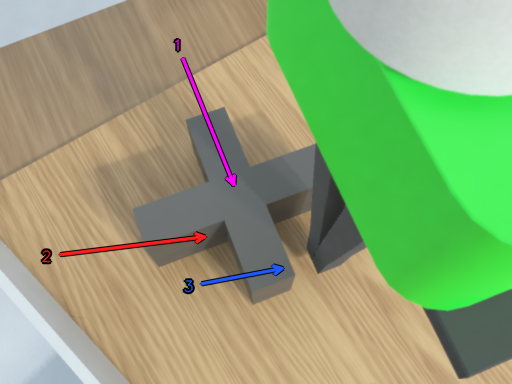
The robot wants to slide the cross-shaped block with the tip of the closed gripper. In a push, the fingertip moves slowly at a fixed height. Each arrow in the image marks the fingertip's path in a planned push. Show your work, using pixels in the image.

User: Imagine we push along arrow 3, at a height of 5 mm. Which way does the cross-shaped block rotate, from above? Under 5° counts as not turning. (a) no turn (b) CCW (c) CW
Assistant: Center of mass: (238, 205)
Path: (202, 283) to (282, 268)
Looking along the push, its line passes 31 mm right of the center of mass.
Pushing on the right turns it counterclockwise.
Answer: b
